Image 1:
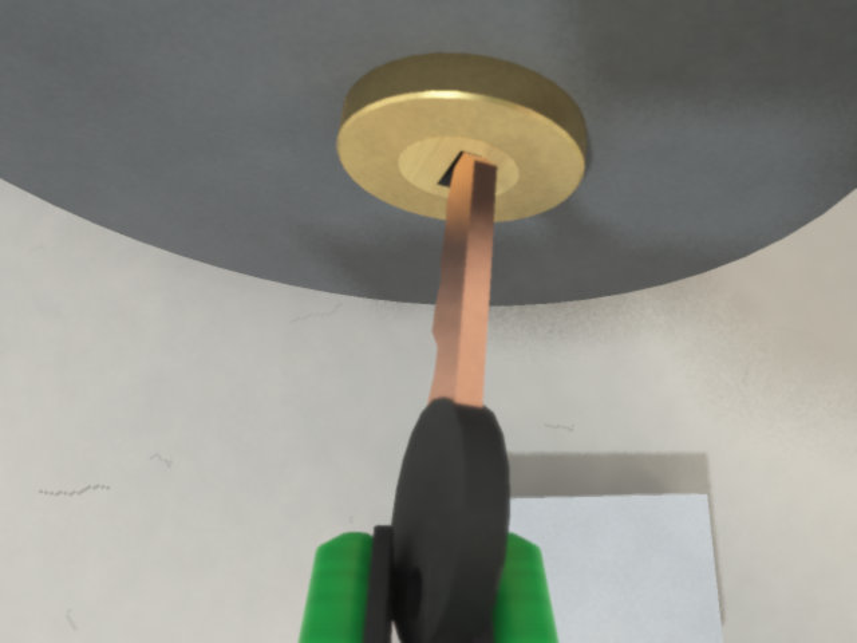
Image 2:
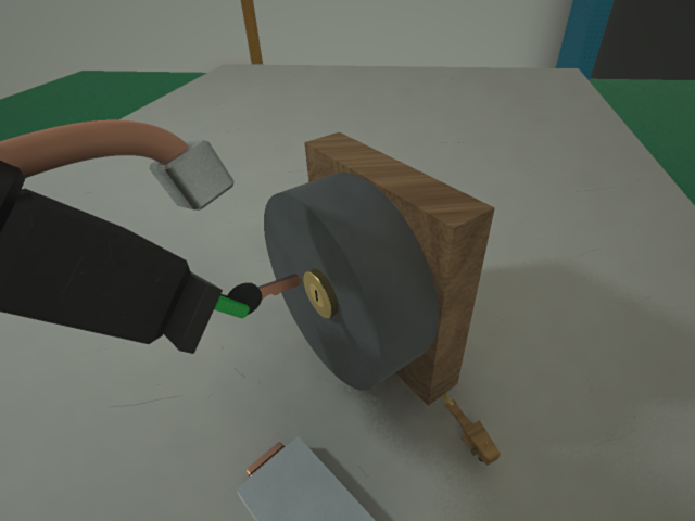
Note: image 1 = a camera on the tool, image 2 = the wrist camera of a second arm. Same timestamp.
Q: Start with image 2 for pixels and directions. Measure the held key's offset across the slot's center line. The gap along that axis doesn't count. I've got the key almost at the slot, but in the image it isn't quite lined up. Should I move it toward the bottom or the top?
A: bottom

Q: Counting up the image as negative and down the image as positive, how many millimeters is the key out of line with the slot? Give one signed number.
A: -12.2 mm

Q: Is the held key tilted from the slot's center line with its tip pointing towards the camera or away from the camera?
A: Away

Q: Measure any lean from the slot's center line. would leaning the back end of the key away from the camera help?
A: yes

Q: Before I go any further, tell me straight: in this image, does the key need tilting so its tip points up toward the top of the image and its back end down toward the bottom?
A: Yes

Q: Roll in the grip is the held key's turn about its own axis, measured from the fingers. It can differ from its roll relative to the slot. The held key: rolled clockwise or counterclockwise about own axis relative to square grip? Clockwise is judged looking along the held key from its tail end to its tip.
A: Clockwise

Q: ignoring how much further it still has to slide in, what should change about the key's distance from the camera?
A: make it farther

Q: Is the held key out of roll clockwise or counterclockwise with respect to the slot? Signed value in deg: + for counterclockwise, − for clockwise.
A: 0.0

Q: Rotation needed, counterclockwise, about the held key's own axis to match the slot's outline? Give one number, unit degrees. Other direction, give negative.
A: 0.0
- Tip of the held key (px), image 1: [470, 163]
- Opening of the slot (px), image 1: [458, 170]
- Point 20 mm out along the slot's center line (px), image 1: [438, 325]
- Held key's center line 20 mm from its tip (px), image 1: [454, 352]
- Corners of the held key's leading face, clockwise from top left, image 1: [464, 152], [486, 158], [475, 173], [454, 167]
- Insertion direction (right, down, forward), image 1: [0.12, -0.95, 0.27]
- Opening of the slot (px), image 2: [316, 295]
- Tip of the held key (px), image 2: [301, 279]
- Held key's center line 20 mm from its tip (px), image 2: [268, 291]
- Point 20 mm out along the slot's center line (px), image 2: [286, 310]
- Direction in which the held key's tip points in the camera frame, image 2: [0.81, -0.29, 0.50]
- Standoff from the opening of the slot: 7.0 mm
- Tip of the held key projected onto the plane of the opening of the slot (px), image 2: [311, 274]
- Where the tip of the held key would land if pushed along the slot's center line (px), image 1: [477, 101]

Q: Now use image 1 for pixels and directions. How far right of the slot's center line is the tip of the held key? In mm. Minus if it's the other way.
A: 1.2

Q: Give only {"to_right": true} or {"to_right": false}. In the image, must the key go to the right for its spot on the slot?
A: {"to_right": false}

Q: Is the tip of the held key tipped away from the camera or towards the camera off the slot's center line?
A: Away

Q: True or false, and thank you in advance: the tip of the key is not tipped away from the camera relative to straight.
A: False
